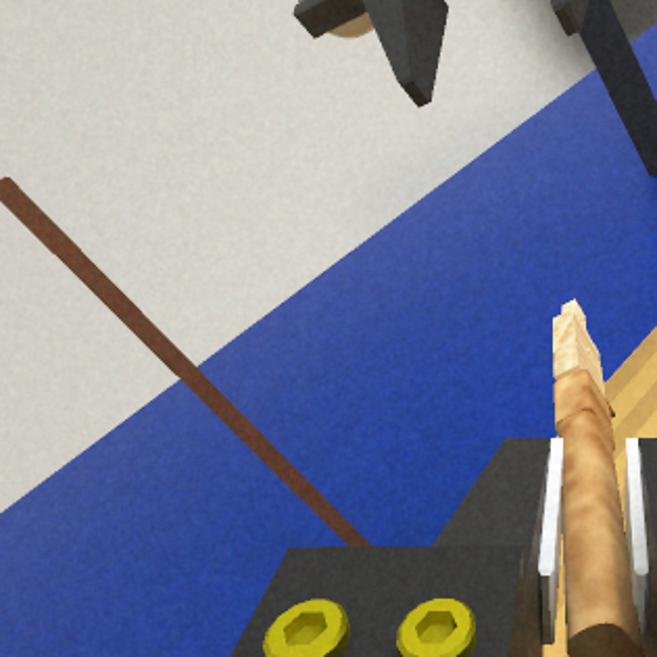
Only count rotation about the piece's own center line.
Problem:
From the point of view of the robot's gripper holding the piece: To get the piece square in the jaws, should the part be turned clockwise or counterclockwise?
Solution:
Clockwise

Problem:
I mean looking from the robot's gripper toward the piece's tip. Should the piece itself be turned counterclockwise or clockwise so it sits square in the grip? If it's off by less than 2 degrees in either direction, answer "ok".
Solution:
Clockwise

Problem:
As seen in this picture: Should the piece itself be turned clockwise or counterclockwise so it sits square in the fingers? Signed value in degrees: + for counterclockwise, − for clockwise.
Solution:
-28

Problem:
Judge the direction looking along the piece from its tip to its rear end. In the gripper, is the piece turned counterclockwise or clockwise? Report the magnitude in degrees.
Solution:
Clockwise, 28 degrees
